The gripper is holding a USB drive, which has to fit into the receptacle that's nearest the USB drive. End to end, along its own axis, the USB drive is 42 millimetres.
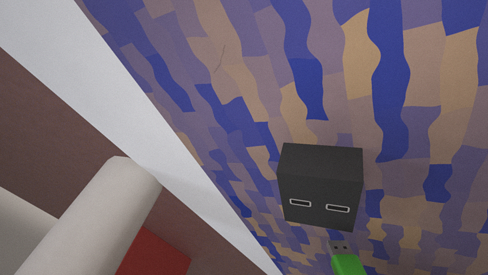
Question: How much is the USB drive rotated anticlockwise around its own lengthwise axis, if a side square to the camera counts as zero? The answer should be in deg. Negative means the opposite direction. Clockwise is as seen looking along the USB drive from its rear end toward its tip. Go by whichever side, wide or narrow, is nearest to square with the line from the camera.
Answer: -26
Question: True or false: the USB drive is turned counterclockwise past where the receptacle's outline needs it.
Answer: False
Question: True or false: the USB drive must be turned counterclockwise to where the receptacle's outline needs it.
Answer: True
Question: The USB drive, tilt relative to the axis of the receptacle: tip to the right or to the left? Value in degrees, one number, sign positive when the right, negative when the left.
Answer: -20
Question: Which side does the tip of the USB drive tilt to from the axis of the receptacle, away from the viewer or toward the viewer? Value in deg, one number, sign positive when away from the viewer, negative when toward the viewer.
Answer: 21
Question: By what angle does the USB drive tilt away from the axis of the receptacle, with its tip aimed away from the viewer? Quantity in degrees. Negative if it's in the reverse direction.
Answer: 21
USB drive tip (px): (336, 242)
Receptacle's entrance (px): (337, 208)
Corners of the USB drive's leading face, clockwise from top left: (327, 239), (347, 239), (345, 245), (326, 245)
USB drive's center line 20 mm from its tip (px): (349, 272)
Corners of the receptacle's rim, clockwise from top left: (327, 204), (348, 207), (347, 211), (327, 208)
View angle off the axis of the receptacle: 60°
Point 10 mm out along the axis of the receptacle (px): (336, 222)
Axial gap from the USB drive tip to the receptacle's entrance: 24 mm
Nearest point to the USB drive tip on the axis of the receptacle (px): (336, 243)
